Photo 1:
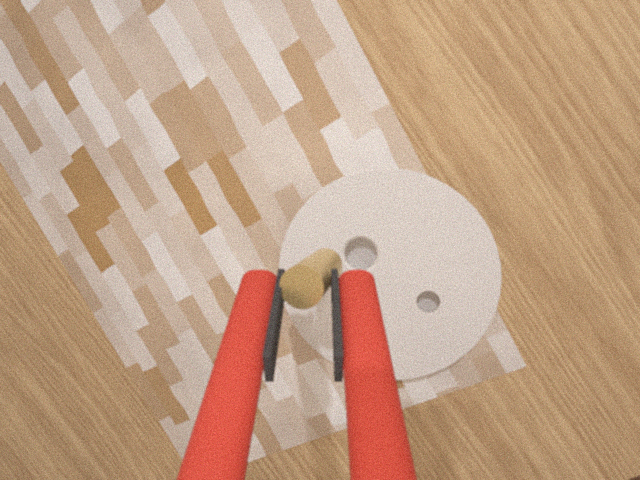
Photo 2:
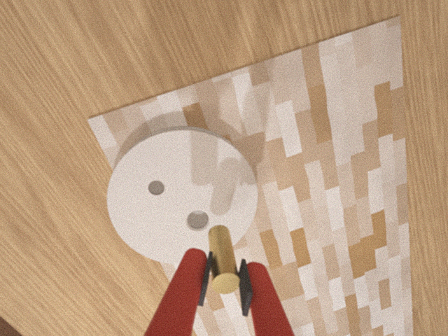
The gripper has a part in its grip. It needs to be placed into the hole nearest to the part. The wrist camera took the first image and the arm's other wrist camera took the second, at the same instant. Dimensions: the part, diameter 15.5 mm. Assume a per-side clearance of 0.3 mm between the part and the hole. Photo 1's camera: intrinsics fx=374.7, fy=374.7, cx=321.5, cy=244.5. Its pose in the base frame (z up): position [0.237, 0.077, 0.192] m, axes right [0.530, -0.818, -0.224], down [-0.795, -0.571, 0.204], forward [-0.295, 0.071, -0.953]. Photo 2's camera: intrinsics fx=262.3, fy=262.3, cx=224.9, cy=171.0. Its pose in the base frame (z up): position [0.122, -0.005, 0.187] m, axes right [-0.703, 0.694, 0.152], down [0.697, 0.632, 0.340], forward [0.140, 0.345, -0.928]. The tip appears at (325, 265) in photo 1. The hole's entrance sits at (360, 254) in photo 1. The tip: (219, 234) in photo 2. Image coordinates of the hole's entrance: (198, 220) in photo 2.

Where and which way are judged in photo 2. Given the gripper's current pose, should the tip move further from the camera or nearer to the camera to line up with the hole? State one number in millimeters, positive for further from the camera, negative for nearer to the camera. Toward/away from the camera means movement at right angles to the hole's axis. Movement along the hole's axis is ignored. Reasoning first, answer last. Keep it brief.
Photo 2: tip at (219, 234), hole at (198, 220)
Photo 1: tip at (325, 265), hole at (360, 254)
Let g be the gap along the axis, d the offset away from photo 2's camera, and s the offset to the right in photo 2
s ≈ 13.0 mm
In photo 2 it looks 11.1 mm out along the axis: 0.51 g + 0.86 d - 0.06 s = 11.1
In photo 1 it looks 11.7 mm out along the axis: 0.26 g - 0.67 d + 0.7 s = 11.7
Solving: g = 18.0 mm, d = 3.1 mm
Answer: -3.1

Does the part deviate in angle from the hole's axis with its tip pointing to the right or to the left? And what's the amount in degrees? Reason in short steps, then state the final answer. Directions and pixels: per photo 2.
Tip at (219, 234)
30 mm back along its center line: (223, 266)
If it were straight, that would be at (225, 262)
The difference has a component of 2.5 px to the left
At about 1.71 px/mm, that's 2.5 / 1.71 = 1.5 mm
Its back end leans asin(1.5 / 30) = 3° that way, so its tip points to the right
Answer: right, 3°

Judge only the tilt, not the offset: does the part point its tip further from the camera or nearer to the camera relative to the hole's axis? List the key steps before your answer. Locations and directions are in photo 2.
If it were straight, the part would be seen about 34° from end-on
It's seen about 38° from end-on
Its back end leans 38 - 34 = 4° further from the camera, so its tip points nearer to the camera
Answer: nearer

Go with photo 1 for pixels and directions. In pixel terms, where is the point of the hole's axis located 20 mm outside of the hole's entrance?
(354, 265)

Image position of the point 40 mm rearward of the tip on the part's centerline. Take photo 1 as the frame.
(303, 285)

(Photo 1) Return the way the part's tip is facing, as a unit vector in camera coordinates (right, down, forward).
[0.20, -0.12, 0.97]

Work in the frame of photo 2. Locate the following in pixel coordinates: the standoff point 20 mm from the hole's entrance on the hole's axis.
(199, 235)

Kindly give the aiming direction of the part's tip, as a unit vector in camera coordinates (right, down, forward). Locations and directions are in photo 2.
[-0.11, -0.41, 0.91]

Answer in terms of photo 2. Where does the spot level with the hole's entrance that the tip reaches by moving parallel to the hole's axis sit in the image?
(215, 220)

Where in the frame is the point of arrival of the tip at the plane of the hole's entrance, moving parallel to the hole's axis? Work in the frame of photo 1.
(333, 255)

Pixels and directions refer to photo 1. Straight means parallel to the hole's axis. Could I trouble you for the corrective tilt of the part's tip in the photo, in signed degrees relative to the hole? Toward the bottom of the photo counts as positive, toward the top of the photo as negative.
-5°

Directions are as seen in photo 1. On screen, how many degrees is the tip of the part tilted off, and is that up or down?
5°, down
